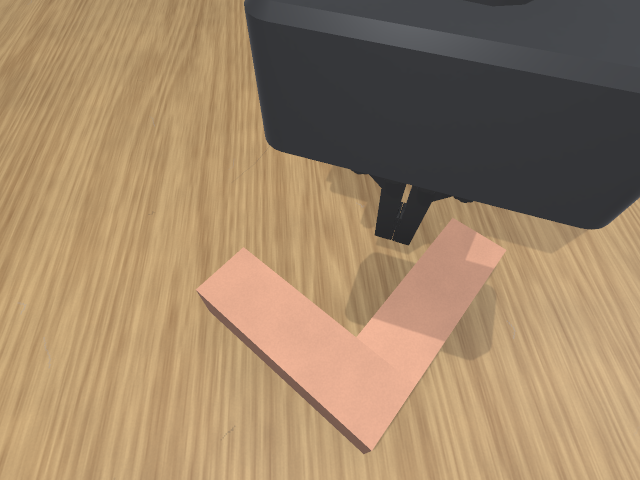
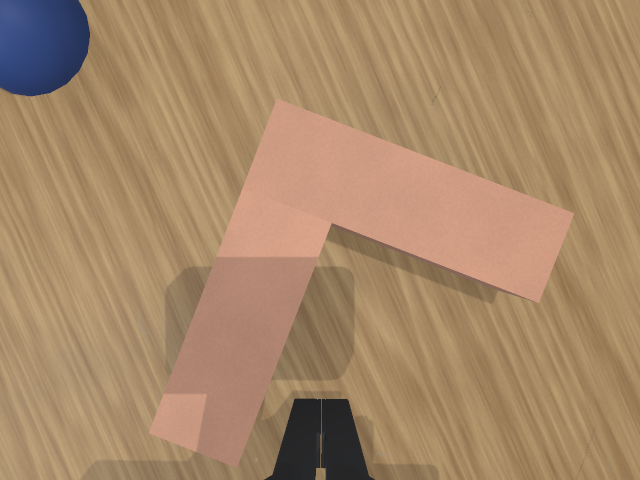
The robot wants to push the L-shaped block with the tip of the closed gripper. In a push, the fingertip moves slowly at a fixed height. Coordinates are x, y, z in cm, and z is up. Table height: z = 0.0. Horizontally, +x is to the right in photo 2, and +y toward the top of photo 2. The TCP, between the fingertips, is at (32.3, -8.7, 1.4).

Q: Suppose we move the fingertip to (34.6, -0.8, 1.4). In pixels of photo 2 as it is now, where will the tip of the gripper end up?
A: (392, 171)

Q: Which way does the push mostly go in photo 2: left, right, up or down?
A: up

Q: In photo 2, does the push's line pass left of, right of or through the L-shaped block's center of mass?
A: Right of it

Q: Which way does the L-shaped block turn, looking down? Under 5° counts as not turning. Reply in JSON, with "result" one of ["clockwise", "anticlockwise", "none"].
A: {"result": "anticlockwise"}
